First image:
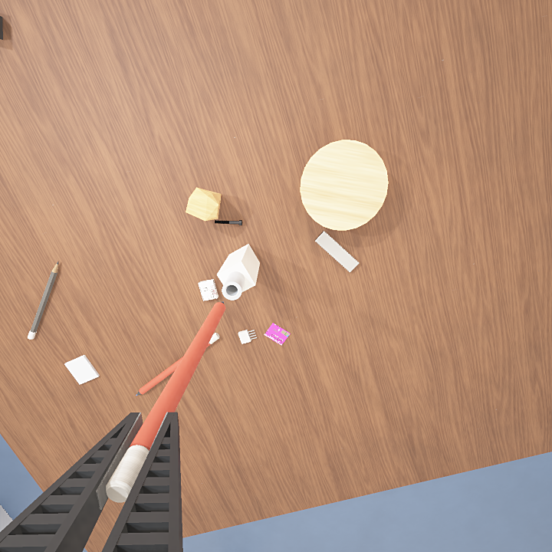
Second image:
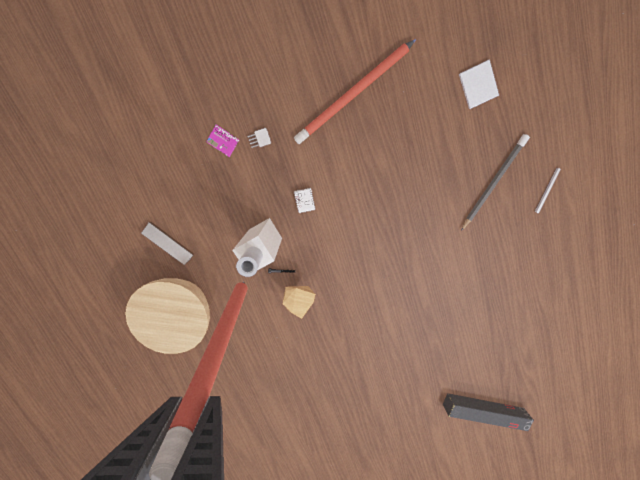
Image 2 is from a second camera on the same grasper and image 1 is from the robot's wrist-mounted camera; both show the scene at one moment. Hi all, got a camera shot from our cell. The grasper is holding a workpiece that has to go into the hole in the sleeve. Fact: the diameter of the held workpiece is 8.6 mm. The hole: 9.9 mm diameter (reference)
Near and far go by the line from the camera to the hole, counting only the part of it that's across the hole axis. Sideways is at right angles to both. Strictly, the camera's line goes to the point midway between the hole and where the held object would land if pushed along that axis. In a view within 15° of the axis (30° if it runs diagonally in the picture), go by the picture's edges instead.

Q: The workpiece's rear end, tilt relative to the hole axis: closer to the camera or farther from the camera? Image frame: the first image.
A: farther

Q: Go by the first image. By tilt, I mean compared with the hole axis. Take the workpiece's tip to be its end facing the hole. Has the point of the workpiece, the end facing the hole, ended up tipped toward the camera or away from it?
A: Toward the camera

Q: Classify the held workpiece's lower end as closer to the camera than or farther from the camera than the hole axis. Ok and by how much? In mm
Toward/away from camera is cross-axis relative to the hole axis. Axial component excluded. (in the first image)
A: closer, 0.5 mm

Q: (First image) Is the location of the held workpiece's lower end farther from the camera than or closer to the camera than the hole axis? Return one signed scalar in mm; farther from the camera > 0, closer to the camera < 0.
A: -0.5

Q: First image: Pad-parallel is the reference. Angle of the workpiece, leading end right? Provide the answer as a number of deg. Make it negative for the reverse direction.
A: 4

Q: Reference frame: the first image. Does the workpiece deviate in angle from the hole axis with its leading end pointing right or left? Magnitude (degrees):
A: right, 2°

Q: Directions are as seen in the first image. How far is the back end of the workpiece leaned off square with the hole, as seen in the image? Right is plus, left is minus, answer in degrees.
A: -2°
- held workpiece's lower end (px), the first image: [223, 301]
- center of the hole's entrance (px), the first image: [231, 290]
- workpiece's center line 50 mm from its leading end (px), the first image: [205, 334]
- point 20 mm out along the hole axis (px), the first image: [228, 299]
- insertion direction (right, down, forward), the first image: [0.01, -0.29, 0.96]
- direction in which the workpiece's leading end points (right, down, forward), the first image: [0.06, -0.30, 0.95]
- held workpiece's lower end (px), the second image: [243, 282]
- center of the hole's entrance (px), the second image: [247, 266]
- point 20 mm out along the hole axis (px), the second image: [241, 276]
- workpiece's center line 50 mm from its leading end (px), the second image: [230, 315]
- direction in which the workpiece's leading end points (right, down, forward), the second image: [-0.08, -0.28, 0.96]
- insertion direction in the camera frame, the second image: [-0.03, -0.29, 0.96]
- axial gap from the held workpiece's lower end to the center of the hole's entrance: 27.8 mm
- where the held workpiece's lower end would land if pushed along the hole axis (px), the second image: [250, 268]
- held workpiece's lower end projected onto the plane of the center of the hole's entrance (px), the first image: [228, 289]
